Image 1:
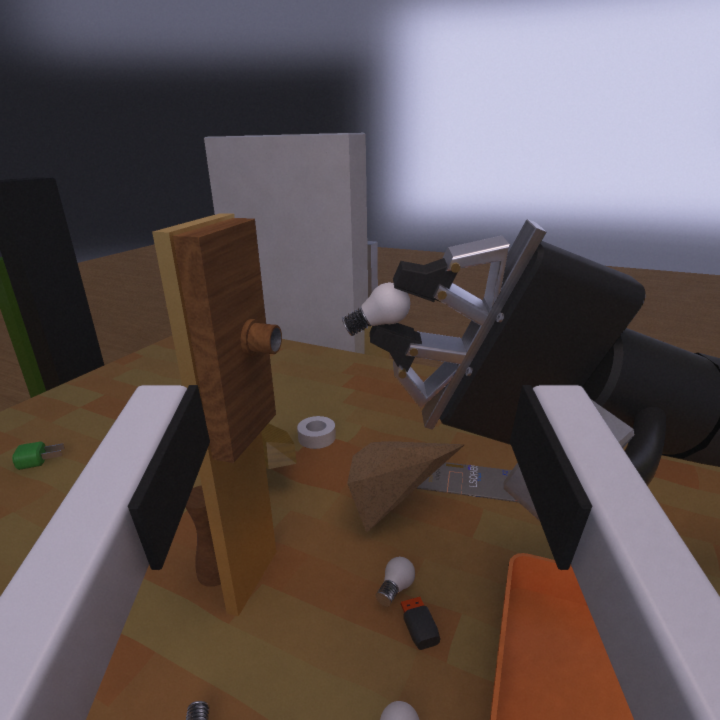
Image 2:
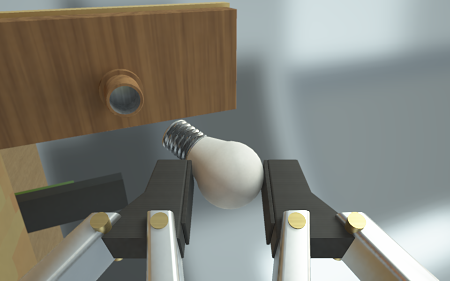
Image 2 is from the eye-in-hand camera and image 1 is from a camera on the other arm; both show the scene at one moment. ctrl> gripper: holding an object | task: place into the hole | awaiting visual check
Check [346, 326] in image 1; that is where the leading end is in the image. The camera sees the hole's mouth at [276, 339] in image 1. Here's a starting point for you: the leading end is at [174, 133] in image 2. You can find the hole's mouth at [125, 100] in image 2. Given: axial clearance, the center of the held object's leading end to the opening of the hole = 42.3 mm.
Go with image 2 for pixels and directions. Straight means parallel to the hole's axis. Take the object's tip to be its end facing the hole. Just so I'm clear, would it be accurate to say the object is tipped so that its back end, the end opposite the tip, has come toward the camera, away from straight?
No

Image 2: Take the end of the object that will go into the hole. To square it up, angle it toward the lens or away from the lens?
Away from the lens

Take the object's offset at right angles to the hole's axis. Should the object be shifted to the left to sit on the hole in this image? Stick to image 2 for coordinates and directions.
Yes

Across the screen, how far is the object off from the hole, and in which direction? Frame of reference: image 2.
11 mm to the right
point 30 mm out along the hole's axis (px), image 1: [326, 344]
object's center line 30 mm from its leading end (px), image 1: [397, 299]
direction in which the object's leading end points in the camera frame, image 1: [-0.87, 0.46, 0.17]
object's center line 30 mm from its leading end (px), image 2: [241, 183]
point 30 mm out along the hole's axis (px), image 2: [135, 127]
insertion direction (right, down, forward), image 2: [-0.39, -0.43, 0.81]
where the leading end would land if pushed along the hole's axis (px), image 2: [150, 95]
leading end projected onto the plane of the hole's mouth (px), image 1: [273, 320]

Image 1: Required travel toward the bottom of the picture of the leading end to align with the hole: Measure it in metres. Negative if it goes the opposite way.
+0.010
